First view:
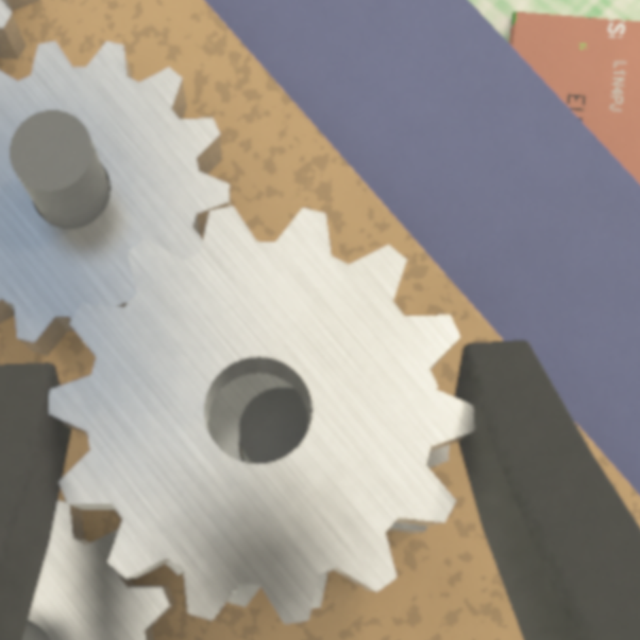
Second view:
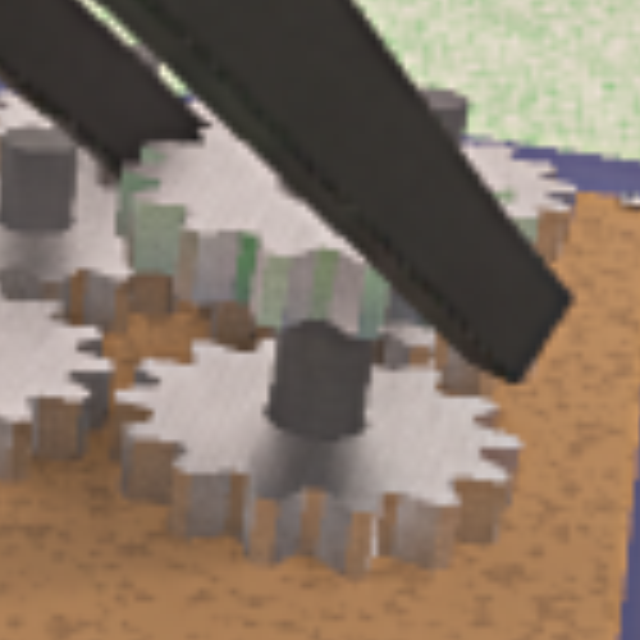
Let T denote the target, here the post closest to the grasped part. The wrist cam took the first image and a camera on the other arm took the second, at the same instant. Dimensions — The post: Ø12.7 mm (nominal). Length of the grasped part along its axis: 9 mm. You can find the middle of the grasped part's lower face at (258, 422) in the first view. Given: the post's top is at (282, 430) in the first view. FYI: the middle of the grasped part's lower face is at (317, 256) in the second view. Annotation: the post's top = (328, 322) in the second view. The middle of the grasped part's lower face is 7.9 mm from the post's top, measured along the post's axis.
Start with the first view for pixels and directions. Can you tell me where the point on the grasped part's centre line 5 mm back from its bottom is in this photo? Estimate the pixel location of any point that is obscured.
(258, 416)

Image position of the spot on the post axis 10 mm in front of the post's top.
(284, 418)

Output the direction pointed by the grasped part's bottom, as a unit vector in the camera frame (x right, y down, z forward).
[0.06, 0.10, 0.99]

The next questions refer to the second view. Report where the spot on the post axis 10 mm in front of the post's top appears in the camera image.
(339, 250)

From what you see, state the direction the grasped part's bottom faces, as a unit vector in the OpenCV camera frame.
[-0.06, 0.92, 0.39]

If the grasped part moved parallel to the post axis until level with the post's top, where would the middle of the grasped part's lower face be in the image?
(310, 312)

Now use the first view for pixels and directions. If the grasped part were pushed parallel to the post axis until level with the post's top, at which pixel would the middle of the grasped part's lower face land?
(258, 431)

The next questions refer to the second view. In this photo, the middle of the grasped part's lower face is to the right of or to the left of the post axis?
Left

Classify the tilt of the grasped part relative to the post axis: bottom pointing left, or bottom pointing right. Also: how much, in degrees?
1° left

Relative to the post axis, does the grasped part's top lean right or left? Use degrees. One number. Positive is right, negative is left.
1

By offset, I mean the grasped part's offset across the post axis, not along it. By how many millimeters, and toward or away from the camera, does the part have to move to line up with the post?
2.4 mm toward the camera.

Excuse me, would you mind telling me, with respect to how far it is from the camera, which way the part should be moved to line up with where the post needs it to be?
Nearer the camera
